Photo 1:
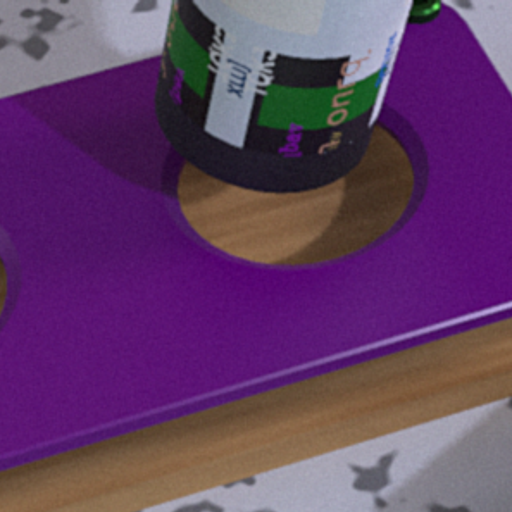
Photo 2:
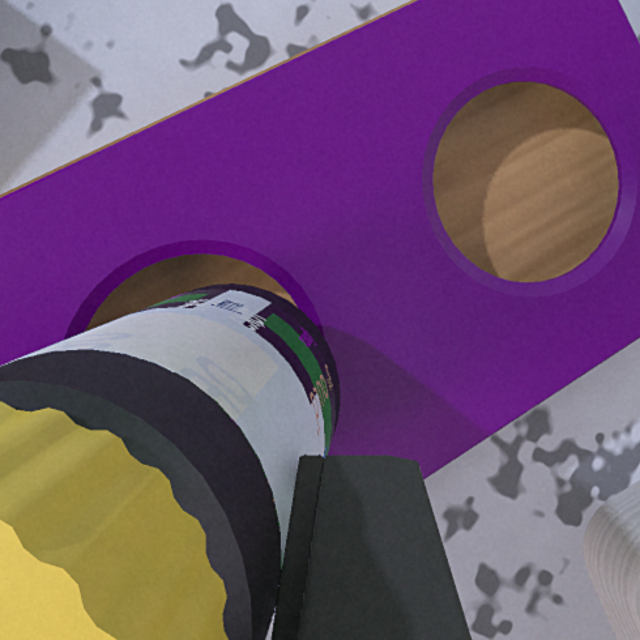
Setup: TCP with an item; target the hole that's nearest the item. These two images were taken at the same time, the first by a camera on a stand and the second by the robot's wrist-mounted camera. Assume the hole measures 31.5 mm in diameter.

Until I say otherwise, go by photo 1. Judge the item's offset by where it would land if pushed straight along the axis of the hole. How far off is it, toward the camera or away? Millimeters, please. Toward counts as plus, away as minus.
-2.7 mm
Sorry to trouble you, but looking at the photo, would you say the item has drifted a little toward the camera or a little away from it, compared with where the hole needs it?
away
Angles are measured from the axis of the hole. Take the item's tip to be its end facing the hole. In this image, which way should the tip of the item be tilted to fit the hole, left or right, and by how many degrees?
Right, 13 degrees
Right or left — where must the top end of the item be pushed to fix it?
It must be pushed to the left.
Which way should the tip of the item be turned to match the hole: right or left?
Right
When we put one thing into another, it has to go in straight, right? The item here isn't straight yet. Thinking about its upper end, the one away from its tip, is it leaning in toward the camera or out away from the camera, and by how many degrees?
In toward the camera, 3 degrees.
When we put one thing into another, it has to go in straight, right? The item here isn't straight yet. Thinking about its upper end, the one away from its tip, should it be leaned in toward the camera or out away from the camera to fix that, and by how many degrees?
Out away from the camera, 3 degrees.
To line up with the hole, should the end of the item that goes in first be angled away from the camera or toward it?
toward
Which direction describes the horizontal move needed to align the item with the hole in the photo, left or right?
Right
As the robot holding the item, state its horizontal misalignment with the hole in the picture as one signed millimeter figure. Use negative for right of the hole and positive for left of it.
+3.9 mm
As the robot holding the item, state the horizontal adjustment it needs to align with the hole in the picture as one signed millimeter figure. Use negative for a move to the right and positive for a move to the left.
-3.9 mm
